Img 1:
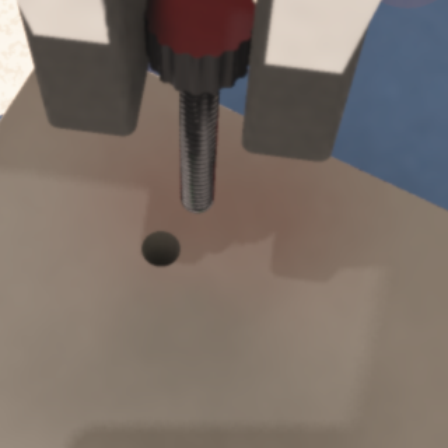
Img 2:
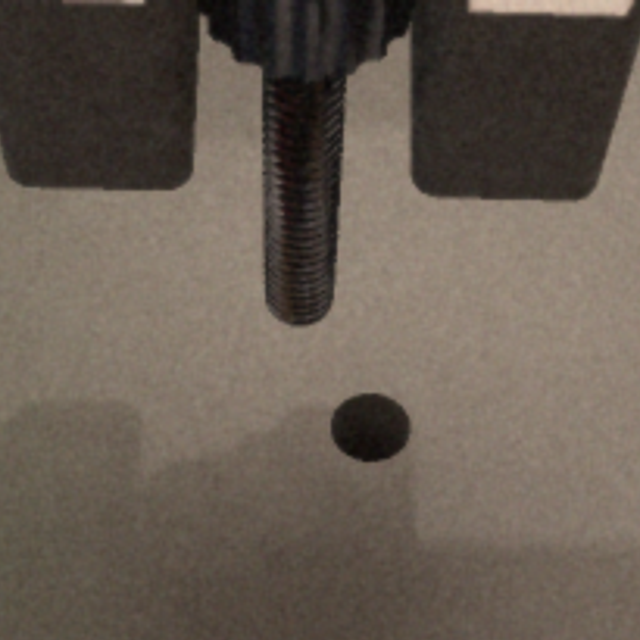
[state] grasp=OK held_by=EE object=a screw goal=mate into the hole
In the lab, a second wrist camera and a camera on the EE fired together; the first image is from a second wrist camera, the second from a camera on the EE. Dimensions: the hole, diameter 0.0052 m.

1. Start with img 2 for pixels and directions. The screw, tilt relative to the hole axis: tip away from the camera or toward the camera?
away
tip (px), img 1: [197, 199]
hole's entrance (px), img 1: [161, 248]
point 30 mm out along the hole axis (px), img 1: [150, 90]
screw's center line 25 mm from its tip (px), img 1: [201, 14]
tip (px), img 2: [299, 298]
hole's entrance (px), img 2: [370, 427]
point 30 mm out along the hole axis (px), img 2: [401, 40]
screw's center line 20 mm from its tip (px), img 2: [305, 15]
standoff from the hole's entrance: 12.6 mm
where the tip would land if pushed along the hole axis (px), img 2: [299, 429]
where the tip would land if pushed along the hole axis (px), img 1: [195, 252]
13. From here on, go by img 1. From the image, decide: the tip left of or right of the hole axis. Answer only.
right
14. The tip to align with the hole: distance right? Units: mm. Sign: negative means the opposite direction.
-4.6
